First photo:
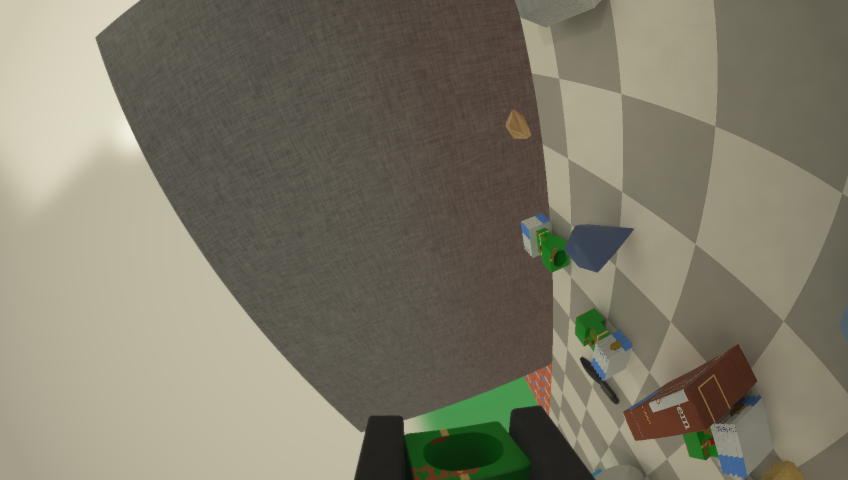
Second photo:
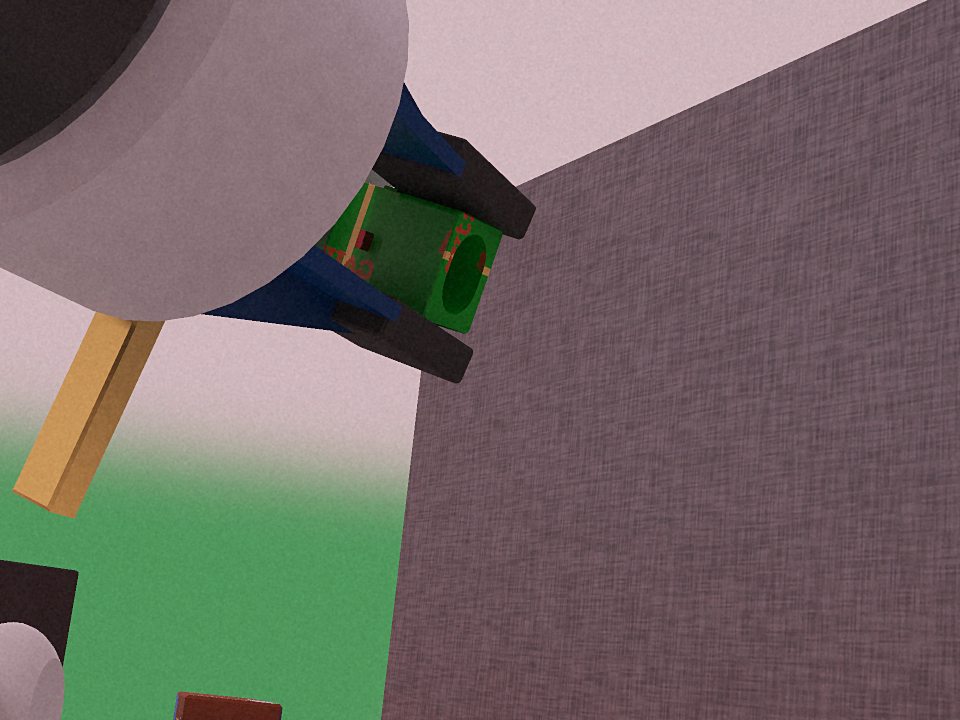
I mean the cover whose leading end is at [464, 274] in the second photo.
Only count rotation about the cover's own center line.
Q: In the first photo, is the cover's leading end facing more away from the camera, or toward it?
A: toward

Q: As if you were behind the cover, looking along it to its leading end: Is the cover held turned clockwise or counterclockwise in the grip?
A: clockwise

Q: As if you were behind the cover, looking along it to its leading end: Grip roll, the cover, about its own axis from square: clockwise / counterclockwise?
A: clockwise
